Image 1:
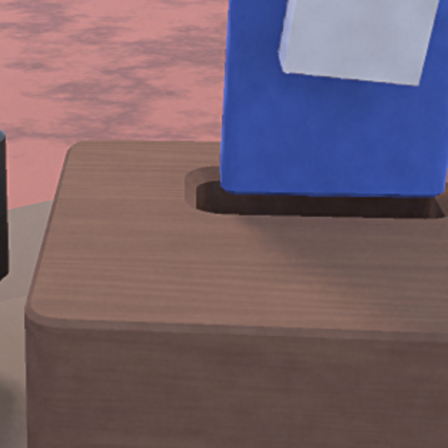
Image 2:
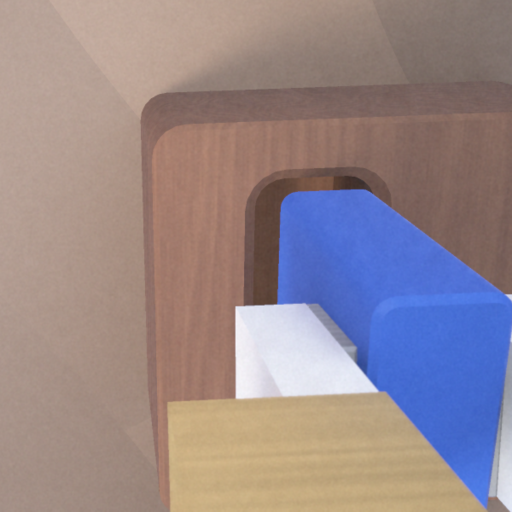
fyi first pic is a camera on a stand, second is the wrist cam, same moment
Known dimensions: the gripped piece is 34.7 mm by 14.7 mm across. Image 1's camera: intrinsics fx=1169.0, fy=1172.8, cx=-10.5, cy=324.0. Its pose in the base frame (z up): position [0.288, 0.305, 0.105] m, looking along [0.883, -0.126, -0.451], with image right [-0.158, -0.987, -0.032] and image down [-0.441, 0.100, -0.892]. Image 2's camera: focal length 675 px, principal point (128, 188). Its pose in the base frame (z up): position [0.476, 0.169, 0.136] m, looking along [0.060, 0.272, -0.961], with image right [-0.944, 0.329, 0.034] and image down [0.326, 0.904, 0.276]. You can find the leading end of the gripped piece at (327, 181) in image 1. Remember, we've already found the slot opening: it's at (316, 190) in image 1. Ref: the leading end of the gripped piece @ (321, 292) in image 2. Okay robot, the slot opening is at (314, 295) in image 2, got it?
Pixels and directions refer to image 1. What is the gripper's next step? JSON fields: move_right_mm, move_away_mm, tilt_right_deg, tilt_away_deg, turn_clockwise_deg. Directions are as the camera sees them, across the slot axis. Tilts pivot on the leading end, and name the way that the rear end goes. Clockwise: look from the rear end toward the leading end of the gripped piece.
{"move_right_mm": -1.5, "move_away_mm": 0.4, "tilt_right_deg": 0, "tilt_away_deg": 0, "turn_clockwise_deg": 0}

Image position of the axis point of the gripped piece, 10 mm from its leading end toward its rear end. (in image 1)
(333, 122)

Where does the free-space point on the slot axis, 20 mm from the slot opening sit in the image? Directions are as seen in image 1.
(328, 70)

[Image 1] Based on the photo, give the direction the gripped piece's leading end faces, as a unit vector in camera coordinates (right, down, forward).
[0.04, 0.89, 0.45]

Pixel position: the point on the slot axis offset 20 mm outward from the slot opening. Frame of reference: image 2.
(358, 358)

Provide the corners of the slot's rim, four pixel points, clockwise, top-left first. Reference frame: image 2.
(258, 182), (381, 177), (364, 397), (253, 402)

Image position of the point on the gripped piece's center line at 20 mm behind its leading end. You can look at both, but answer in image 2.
(368, 356)

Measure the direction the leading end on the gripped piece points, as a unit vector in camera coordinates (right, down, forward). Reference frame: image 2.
[-0.03, -0.28, 0.96]

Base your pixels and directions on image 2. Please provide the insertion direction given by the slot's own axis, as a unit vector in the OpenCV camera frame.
[-0.03, -0.28, 0.96]

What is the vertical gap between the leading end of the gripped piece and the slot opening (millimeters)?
1.8

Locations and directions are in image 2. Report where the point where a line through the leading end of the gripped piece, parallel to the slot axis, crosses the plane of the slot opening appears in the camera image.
(318, 287)

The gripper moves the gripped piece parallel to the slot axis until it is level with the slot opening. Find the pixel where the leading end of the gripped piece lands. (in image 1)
(326, 192)

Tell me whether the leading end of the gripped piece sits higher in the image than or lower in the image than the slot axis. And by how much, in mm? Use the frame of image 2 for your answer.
1.4 mm higher

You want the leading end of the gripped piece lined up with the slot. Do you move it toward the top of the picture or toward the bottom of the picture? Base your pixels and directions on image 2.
down

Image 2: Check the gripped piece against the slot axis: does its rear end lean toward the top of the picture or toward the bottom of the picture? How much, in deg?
0°
